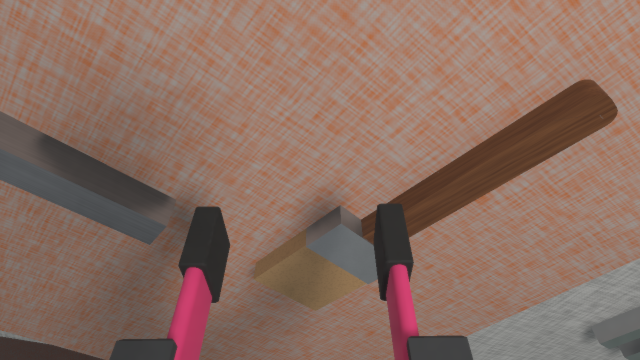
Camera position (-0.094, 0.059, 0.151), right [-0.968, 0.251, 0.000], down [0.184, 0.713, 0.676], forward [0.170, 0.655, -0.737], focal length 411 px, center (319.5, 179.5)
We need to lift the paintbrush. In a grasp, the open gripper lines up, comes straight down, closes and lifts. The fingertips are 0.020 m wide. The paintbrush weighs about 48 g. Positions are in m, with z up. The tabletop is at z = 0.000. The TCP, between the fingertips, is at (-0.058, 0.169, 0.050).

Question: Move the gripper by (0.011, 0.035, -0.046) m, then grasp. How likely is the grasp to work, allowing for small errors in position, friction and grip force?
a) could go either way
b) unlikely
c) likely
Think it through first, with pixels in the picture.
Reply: Open fingertips: (248, 206) and (355, 204)
Their height above the table: 0.004 m
Way in: clear.
The fingers overlap it by 0.009 m from their tips.
They only catch its edge, so the first finger pushes it aside.
Answer: b

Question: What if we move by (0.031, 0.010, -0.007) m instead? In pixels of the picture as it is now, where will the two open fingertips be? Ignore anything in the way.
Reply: (168, 242) and (302, 240)

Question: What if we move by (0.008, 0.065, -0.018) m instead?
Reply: (268, 283) and (376, 281)

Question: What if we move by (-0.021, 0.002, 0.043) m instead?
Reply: (269, 333) and (462, 331)

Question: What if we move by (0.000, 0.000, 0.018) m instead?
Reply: (217, 266) and (380, 264)

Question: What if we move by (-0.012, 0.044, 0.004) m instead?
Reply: (292, 294) and (421, 293)

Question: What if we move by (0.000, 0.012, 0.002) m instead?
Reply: (237, 251) and (380, 249)

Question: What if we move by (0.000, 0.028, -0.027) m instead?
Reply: (259, 221) and (379, 219)
